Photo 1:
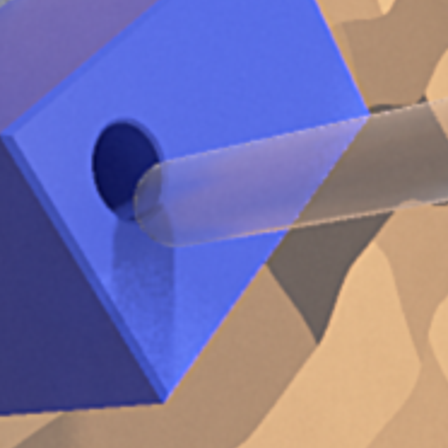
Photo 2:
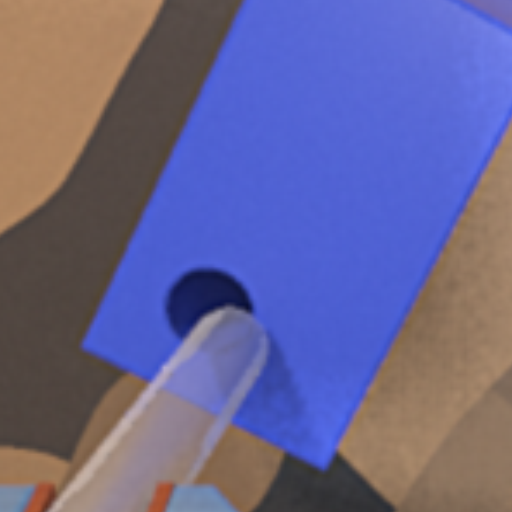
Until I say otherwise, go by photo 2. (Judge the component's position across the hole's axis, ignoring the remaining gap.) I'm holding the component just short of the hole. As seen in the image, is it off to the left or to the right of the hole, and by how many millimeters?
To the right, 3.1 mm
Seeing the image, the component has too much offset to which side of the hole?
The right
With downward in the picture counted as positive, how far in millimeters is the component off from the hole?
+2.9 mm
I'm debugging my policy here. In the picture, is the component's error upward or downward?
Downward
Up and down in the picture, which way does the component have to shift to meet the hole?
Up
